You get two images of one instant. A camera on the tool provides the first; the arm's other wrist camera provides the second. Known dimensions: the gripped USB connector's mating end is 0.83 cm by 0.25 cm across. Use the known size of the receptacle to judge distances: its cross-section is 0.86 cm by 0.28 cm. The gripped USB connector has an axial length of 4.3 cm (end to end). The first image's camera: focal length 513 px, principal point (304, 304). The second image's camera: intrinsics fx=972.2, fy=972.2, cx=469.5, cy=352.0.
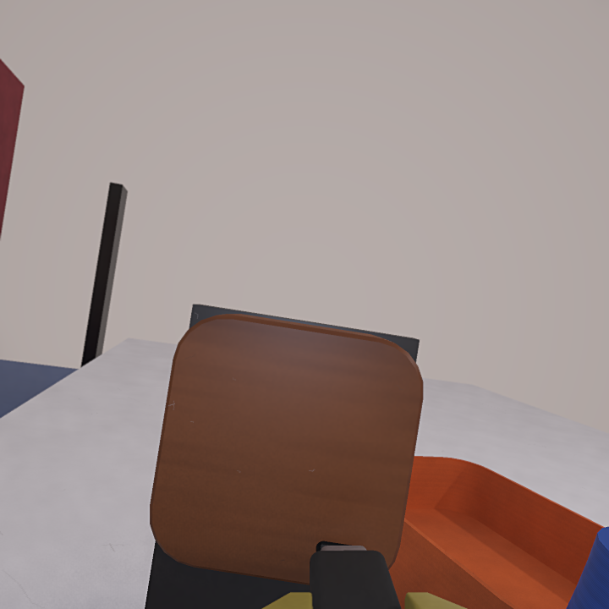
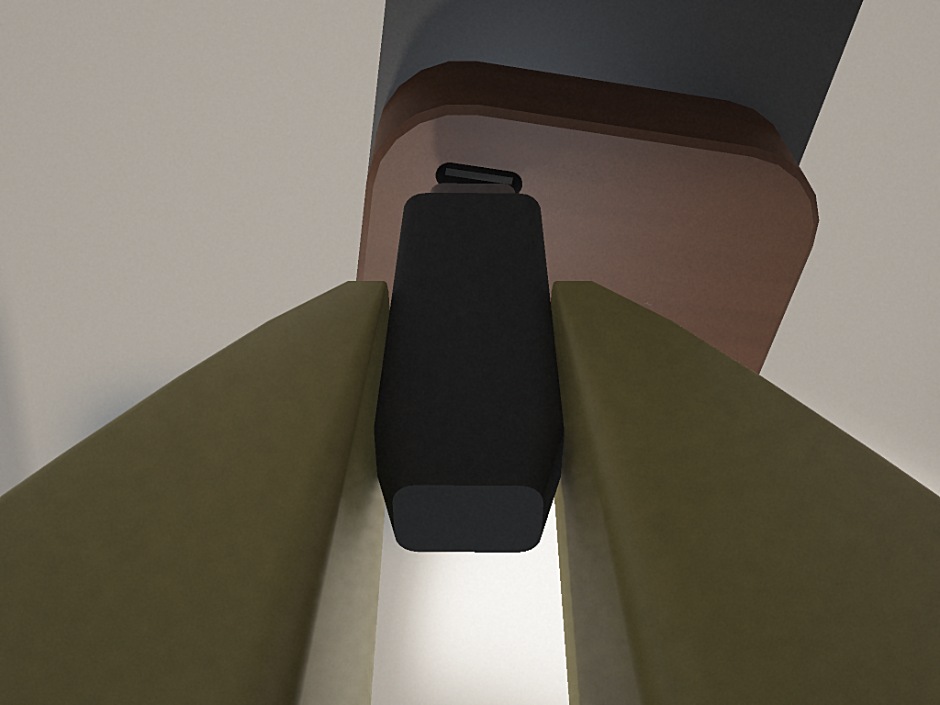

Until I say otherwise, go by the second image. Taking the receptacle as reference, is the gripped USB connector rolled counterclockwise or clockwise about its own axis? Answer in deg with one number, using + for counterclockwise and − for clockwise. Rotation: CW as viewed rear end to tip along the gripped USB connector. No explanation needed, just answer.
9
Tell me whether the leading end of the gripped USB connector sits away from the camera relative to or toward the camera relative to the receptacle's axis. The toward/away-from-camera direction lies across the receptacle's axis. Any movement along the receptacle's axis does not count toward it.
Away
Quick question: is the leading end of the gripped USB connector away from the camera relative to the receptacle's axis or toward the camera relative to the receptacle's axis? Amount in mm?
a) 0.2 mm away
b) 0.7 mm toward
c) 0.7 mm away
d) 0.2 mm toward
c
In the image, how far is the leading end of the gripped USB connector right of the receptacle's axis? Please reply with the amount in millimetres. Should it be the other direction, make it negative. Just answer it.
-0.6
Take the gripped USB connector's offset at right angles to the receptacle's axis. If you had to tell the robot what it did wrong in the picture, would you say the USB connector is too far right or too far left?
I'd say it's too far left.
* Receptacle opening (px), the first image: (339, 551)
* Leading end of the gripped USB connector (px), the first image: (343, 552)
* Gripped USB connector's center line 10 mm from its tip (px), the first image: (348, 582)
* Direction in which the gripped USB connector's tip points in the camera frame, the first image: [-0.01, 0.00, 1.00]
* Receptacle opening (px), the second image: (479, 179)
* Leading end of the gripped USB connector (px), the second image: (472, 194)
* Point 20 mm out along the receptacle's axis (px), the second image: (480, 289)
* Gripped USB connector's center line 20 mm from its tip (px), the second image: (471, 308)
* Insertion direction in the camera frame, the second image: [0.00, -0.59, 0.81]
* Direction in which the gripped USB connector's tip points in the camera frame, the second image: [0.01, -0.59, 0.81]
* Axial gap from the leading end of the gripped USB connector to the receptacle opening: 1.7 mm
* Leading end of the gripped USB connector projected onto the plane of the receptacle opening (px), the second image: (472, 186)
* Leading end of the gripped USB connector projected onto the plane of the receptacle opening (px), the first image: (342, 547)
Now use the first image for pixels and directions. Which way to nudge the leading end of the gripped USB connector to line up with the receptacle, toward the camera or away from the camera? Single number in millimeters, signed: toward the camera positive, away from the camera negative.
-0.6
